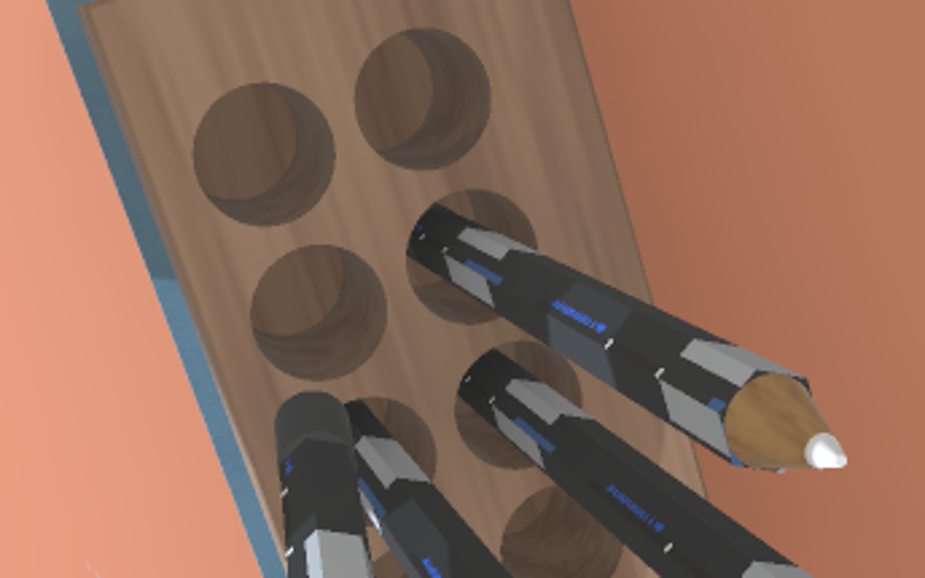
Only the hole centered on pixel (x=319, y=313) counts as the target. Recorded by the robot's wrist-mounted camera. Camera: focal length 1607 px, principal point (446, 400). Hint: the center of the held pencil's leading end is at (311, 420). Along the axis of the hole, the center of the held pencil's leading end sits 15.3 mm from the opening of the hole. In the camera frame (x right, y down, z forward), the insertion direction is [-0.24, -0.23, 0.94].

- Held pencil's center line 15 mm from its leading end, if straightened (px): (337, 458)
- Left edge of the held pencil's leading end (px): (283, 421)
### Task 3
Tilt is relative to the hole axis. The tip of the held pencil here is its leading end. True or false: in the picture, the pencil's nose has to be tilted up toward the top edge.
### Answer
False
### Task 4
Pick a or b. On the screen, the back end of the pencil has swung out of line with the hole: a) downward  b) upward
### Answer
a
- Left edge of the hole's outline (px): (250, 316)
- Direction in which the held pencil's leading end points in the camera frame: [-0.13, -0.42, 0.90]
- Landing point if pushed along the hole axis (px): (289, 388)
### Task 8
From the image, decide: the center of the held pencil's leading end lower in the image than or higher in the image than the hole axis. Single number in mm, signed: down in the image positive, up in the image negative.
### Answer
8.4
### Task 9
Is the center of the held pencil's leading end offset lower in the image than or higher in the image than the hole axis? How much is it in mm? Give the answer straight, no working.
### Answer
8.4 mm lower
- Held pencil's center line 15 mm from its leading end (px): (320, 487)
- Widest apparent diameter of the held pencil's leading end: 56 px
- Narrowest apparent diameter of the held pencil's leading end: 50 px
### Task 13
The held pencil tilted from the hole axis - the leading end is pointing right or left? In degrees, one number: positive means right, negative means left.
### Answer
6
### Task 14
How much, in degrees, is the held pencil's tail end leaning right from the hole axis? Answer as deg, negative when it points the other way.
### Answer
-6
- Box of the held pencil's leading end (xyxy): [283, 395, 339, 445]
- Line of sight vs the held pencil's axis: 26°
